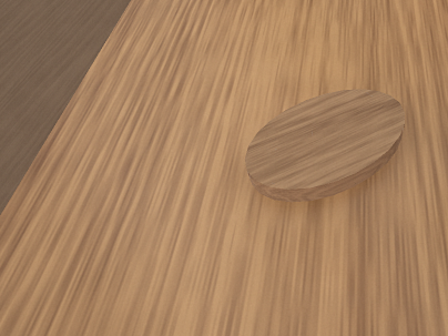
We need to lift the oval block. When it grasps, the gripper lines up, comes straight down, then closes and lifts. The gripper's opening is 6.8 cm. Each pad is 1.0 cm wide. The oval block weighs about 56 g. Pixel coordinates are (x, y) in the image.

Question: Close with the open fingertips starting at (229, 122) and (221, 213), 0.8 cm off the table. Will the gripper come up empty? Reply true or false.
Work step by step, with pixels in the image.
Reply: Way in: clear.
Between the pads: nothing. They close 0.9 cm to the side of it.
Answer: true
